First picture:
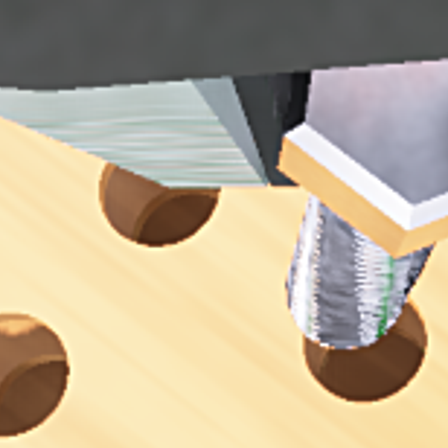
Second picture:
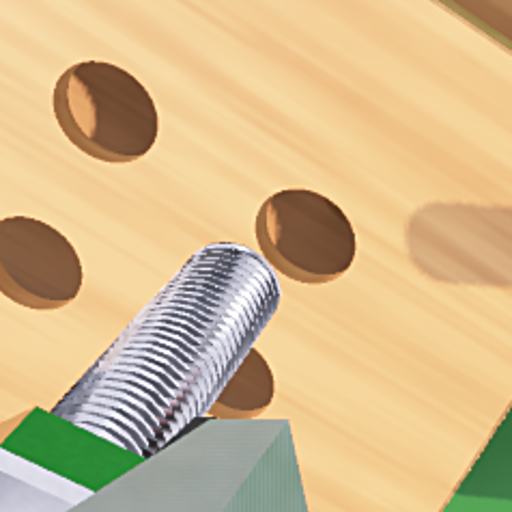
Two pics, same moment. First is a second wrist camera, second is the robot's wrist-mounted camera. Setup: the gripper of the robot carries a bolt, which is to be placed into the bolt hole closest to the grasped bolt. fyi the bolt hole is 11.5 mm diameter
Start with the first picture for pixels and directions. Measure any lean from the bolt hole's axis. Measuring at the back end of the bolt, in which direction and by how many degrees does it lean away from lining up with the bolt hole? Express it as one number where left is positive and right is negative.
-9°

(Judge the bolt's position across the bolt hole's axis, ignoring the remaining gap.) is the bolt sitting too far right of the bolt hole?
no

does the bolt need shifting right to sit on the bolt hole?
yes

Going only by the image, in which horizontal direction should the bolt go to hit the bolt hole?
Rightward
